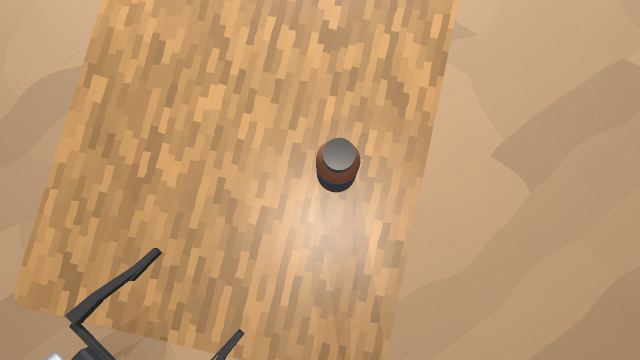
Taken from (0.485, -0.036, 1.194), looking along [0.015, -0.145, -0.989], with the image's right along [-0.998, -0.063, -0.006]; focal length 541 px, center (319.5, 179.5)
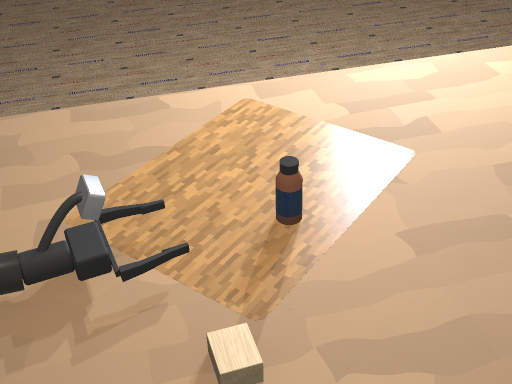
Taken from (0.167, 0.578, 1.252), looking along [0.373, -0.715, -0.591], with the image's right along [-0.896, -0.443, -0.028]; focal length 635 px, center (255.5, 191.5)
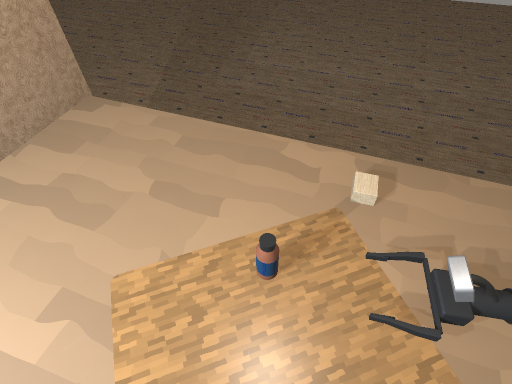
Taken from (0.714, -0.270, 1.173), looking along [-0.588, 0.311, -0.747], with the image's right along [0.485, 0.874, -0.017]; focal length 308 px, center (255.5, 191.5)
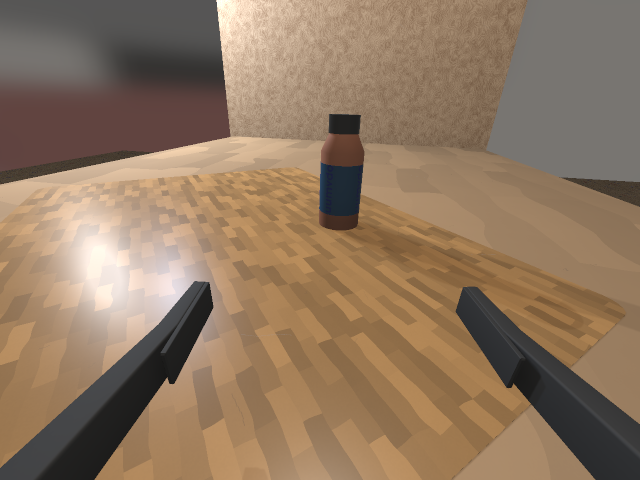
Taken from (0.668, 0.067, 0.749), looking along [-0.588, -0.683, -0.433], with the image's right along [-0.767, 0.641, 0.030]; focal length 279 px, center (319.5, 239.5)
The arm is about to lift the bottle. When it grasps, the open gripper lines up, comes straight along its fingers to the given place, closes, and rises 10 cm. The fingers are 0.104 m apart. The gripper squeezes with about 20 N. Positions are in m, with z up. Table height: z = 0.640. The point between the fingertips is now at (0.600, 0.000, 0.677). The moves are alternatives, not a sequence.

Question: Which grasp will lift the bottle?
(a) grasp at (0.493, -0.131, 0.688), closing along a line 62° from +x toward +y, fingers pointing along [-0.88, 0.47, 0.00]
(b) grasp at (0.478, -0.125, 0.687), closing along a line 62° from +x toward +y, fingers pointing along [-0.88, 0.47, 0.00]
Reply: (b)
